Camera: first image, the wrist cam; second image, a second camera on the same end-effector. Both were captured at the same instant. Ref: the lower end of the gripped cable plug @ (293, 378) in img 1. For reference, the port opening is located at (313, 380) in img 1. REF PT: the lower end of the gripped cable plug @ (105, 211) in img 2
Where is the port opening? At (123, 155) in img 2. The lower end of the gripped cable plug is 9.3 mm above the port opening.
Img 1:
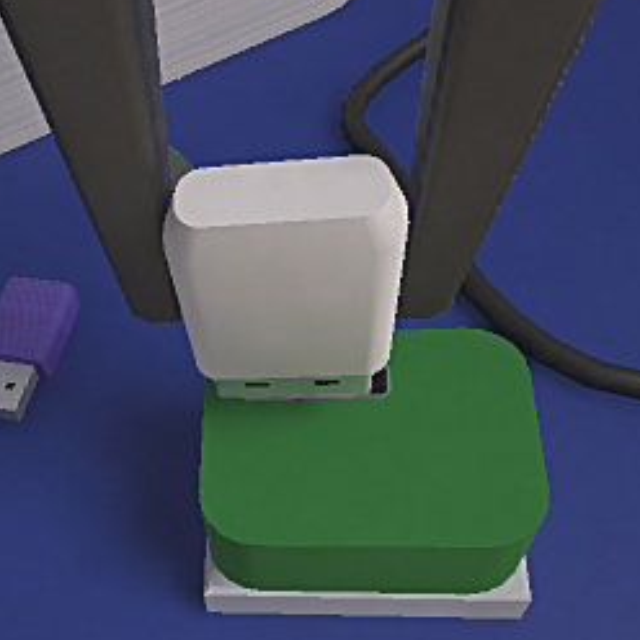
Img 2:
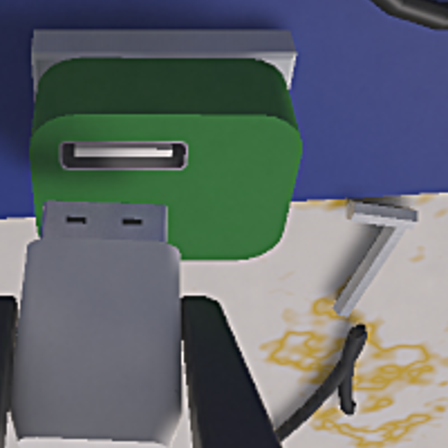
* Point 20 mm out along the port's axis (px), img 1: (316, 303)
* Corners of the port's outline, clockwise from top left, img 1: (242, 367), (385, 363), (388, 394), (241, 397)
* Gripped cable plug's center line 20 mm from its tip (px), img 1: (288, 314)
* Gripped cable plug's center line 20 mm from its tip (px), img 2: (100, 301)
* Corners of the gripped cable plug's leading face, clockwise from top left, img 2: (43, 199), (168, 203), (166, 222), (45, 218)
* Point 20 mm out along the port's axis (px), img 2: (123, 229)
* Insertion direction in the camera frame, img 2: [0.02, -0.70, 0.71]
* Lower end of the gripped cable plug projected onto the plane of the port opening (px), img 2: (105, 178)
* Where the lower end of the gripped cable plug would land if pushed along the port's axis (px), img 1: (293, 411)
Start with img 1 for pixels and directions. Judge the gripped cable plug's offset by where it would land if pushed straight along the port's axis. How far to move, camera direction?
6.3 mm away from the camera.
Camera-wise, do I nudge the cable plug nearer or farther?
farther
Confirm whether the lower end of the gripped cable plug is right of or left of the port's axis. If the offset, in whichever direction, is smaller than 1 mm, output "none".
Left
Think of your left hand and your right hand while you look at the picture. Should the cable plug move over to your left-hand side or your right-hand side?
It should move over to the right-hand side.
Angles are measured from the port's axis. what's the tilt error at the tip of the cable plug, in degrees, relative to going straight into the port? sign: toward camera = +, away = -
-9°
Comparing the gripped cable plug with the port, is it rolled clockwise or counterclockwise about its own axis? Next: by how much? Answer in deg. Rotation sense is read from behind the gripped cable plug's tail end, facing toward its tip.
1 degree clockwise
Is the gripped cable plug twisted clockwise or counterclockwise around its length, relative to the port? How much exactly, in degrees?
1 degree clockwise
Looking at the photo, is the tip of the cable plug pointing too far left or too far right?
It's pointing too far right.
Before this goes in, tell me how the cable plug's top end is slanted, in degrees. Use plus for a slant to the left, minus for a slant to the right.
+2°
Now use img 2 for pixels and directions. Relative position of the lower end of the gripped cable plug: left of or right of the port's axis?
Left
